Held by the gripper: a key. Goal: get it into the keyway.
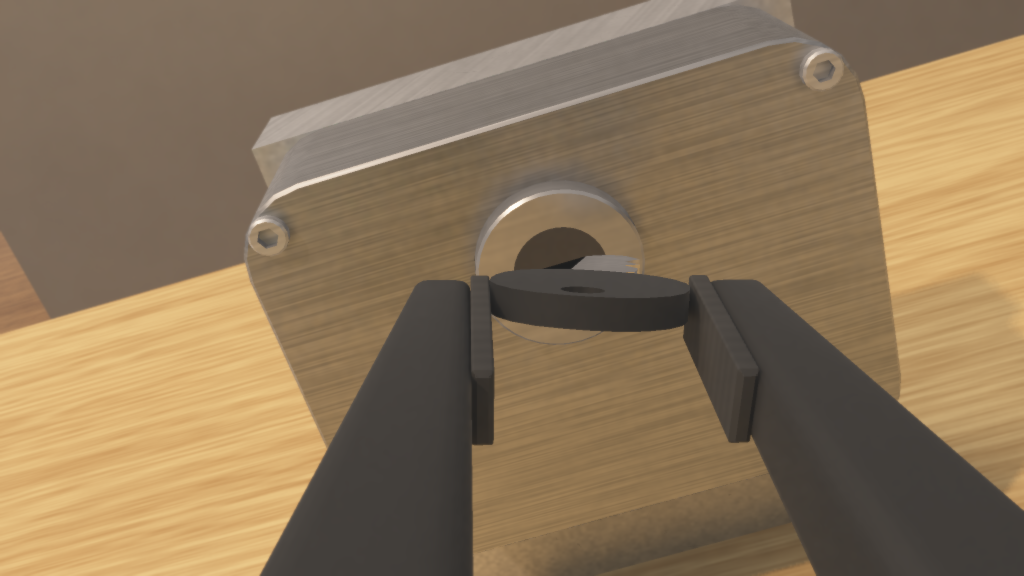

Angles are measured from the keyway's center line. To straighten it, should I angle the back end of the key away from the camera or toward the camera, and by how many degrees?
Away from the camera, 21 degrees
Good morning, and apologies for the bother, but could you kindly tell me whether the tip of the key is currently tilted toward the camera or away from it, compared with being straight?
Away
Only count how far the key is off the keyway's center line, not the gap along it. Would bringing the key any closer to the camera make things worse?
Yes
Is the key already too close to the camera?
Yes
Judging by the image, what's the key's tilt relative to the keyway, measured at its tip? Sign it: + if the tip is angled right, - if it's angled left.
8°
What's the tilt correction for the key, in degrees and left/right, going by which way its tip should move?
8° left
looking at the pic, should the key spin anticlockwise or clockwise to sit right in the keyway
anticlockwise
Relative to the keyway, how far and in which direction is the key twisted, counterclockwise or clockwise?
It's twisted 17° clockwise.
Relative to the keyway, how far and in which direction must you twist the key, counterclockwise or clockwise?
Twist it 17° counterclockwise.
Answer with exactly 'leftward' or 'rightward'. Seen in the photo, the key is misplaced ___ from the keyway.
rightward
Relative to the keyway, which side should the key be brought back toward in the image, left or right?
Left
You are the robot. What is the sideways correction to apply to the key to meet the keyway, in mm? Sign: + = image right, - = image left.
-7.3 mm
